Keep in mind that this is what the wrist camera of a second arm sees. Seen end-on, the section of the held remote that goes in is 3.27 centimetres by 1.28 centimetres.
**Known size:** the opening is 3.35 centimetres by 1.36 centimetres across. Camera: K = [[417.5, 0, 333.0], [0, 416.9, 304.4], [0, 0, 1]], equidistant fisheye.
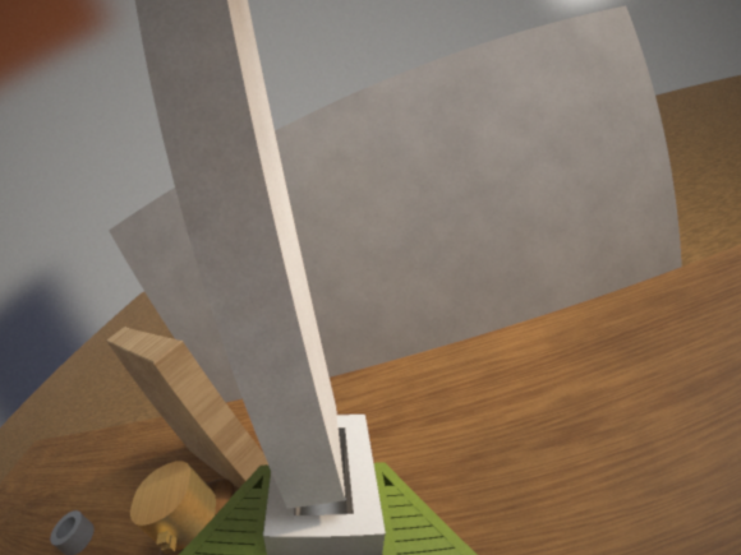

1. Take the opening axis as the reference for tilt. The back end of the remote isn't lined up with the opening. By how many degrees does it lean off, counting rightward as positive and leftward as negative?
-10°

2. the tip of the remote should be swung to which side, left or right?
left

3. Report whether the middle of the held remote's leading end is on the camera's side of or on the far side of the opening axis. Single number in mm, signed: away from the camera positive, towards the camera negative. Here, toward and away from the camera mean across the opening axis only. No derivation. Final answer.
-1.9

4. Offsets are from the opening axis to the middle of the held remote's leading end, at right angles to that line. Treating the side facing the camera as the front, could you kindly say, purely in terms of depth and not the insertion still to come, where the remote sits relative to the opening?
In front of it

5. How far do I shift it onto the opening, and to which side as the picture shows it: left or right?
1.8 mm to the right

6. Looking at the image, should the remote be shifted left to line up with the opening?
No

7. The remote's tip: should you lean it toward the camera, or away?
toward

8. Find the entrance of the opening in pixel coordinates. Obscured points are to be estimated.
(322, 466)

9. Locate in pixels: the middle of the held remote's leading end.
(315, 455)

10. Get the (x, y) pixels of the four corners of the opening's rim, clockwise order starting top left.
(298, 428), (345, 427), (354, 514), (293, 515)

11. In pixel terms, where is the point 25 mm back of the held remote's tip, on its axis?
(290, 373)

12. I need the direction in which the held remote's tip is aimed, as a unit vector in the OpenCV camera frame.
[0.18, 0.89, 0.42]

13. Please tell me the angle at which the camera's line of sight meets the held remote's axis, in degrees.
46

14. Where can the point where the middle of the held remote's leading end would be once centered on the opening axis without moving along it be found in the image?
(322, 450)

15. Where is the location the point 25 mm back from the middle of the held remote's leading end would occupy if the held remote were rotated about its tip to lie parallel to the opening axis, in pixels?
(312, 367)
